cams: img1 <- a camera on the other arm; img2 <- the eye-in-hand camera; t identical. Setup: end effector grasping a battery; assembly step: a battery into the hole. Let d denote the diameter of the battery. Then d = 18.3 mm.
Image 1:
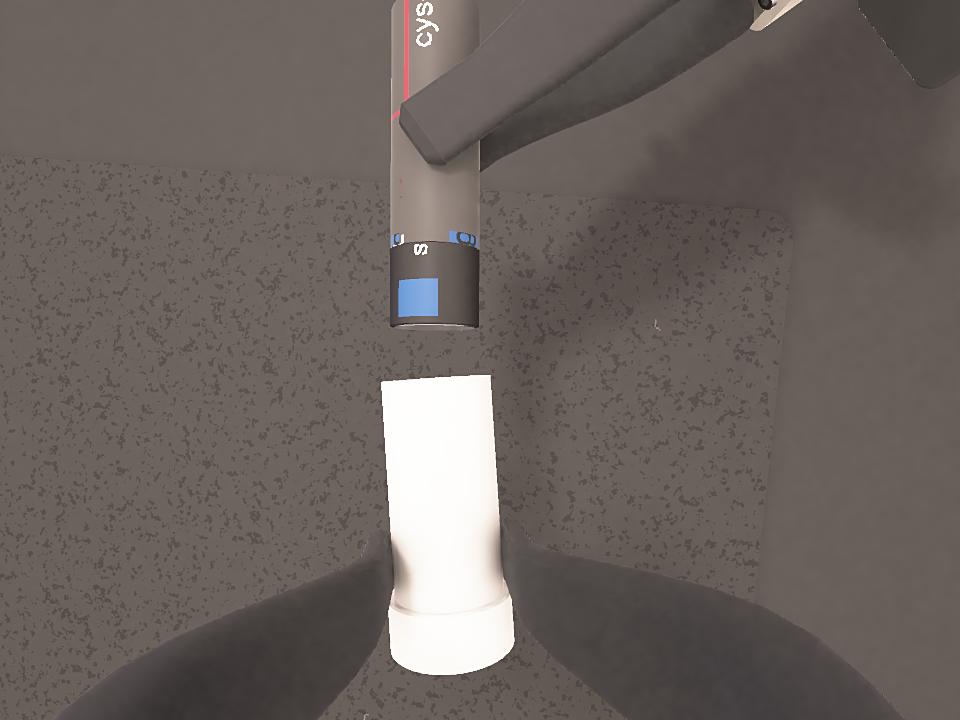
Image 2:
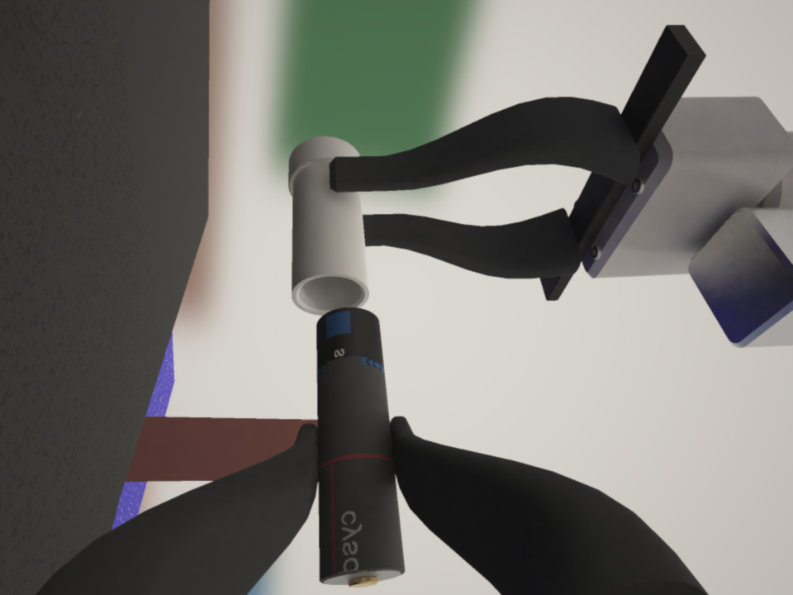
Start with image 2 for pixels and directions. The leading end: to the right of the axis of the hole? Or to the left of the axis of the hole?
right
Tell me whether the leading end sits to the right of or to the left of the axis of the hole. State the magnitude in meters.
right, 0.0047 m
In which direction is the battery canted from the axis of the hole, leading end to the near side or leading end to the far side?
far side
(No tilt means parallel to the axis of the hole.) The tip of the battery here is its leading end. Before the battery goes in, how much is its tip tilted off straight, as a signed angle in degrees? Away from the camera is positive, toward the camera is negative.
+4°
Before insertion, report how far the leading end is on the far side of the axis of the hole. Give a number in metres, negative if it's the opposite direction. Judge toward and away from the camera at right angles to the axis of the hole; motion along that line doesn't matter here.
-0.0004
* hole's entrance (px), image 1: [436, 378]
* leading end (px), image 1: [434, 328]
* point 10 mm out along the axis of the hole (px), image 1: [433, 331]
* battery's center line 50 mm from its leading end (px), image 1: [435, 86]
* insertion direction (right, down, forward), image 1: [0.06, 1.00, 0.00]
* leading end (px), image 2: [348, 324]
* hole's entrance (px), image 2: [330, 296]
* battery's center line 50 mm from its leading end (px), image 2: [358, 504]
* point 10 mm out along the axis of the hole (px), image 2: [331, 325]
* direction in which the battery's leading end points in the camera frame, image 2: [-0.11, -0.80, 0.59]
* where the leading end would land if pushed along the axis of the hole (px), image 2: [346, 294]
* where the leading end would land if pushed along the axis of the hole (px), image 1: [437, 378]
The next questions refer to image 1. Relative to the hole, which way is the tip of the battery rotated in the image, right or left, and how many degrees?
Left, 4 degrees
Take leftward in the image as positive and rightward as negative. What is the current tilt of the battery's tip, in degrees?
4°
